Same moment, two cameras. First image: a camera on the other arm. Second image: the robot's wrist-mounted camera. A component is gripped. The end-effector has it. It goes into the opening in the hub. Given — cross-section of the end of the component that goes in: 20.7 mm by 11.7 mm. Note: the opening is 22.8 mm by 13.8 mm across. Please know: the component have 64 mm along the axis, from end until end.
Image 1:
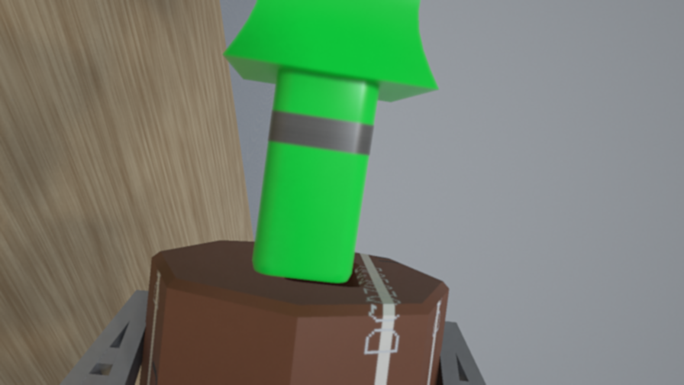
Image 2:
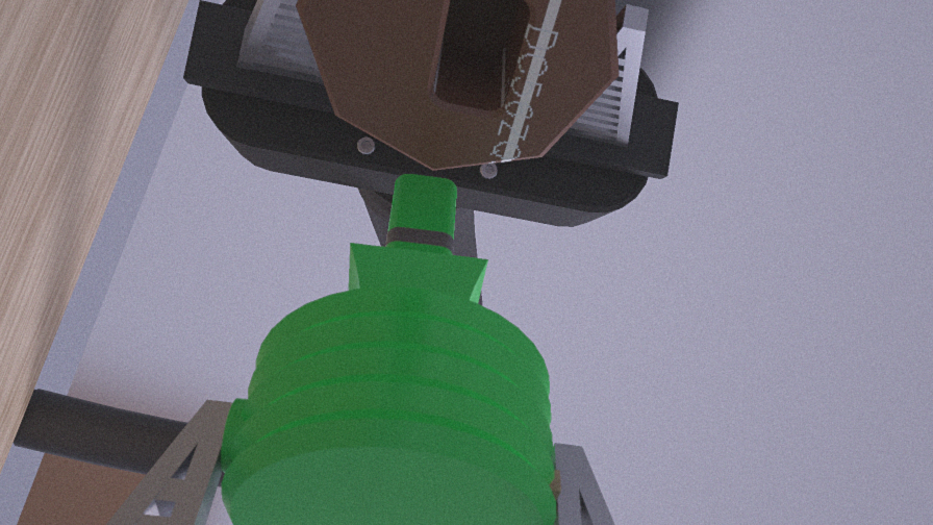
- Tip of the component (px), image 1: [299, 258]
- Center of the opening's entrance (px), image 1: [322, 269]
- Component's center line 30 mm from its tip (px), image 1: [332, 28]
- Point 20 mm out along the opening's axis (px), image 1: [334, 166]
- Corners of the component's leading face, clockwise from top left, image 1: [260, 238], [334, 247], [349, 284], [252, 273]
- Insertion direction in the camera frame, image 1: [-0.12, 0.99, 0.06]
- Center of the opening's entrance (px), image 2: [479, 55]
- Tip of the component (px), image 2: [422, 213]
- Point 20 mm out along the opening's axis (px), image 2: [474, 118]
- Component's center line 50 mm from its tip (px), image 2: [397, 439]
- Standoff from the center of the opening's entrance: 7.8 mm
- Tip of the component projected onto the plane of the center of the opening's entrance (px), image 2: [425, 189]
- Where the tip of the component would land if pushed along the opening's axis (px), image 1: [293, 315]

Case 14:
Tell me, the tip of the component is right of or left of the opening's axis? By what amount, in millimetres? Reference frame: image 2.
Left, 7.1 mm

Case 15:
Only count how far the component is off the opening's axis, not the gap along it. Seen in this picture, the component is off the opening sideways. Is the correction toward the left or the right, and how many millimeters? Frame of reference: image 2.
Toward the right, 7.1 mm

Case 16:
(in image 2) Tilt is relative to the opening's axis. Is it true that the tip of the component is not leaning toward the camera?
No

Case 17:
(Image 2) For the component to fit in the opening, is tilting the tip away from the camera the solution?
Yes

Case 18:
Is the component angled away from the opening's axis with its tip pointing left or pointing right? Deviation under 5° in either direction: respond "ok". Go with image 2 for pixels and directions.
ok

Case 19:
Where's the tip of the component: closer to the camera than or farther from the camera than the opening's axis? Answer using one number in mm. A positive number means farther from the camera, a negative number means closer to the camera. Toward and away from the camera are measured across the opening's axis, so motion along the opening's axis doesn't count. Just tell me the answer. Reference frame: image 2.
31.5

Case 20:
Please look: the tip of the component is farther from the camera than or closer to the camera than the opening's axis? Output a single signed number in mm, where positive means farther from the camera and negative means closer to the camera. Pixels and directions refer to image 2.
31.5

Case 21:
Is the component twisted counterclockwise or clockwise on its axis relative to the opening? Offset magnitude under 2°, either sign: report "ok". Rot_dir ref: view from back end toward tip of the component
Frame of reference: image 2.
Counterclockwise

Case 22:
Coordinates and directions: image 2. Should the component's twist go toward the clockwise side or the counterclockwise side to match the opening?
clockwise
